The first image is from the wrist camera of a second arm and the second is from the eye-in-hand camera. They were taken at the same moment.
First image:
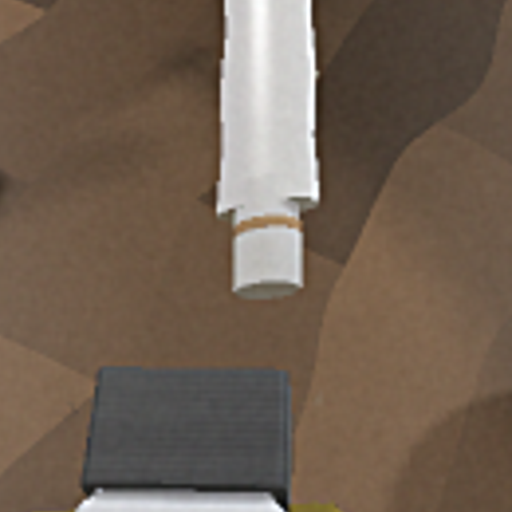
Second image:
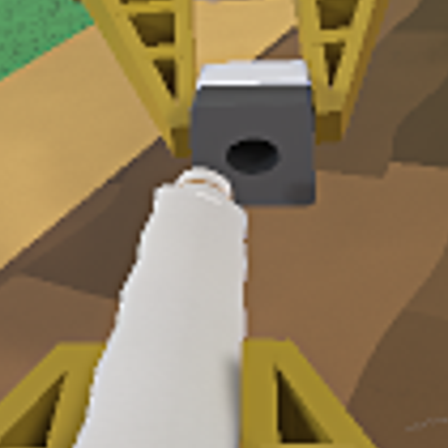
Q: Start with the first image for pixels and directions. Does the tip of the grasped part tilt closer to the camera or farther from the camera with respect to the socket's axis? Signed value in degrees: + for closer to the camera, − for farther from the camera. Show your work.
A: Tip at x=267, y=290
30 mm back along its center line: x=267, y=44
If it were straight, that would be at x=276, y=63
The difference has a component of 19.1 px closer to the camera
At about 5.56 px/mm, that's 19.1 / 5.56 = 3.4 mm
Its tail end leans asin(3.4 / 30) = 7° that way, so its tip points farther from the camera
=> -7
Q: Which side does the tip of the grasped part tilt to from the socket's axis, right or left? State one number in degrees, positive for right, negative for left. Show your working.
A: Tip at x=267, y=290
30 mm back along its center line: x=267, y=44
If it were straight, that would be at x=276, y=63
The difference has a component of 10.4 px left
At about 8.46 px/mm, that's 10.4 / 8.46 = 1.2 mm
Its tail end leans asin(1.2 / 30) = 2° that way, so its tip points right
=> 2
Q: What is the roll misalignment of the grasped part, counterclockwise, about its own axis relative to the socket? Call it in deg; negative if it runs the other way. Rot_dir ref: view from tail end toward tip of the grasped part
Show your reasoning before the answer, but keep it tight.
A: Across its tip, its midline runs from x=235, y=295 to x=299, y=285
Matched to the socket, that would run from x=232, y=291 to x=302, y=289
So it's rolled about 20° clockwise
=> -20
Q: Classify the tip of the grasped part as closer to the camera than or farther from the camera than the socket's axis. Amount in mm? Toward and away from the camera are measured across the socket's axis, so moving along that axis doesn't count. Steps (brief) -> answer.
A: The first image: tip at x=267, y=290, socket at x=200, y=400
The second image: tip at x=205, y=187, socket at x=252, y=156
Let g be the gap along the axis, d the offset away from the first image's camera, and s the offset to the right in the first image
s ≈ 5.8 mm
In the first image it looks 10.9 mm out along the axis: 0.93 g - 0.36 d + 0.01 s = 10.9
In the second image it looks 4.3 mm out along the axis: 0.35 g + 0.92 d + 0.2 s = 4.3
Solving: g = 11.3 mm, d = -0.9 mm
=> 0.9 mm closer
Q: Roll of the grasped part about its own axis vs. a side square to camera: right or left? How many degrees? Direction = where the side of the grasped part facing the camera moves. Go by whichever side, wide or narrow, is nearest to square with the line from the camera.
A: 23° left
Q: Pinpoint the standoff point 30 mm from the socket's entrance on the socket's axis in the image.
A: x=221, y=140
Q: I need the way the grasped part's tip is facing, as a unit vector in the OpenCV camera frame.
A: [0.00, 0.84, -0.54]
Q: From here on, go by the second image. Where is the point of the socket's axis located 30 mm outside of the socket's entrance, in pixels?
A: x=245, y=252
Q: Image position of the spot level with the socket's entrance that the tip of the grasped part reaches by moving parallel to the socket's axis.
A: x=210, y=156
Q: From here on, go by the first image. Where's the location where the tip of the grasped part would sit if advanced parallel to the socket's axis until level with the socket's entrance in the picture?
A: x=262, y=400
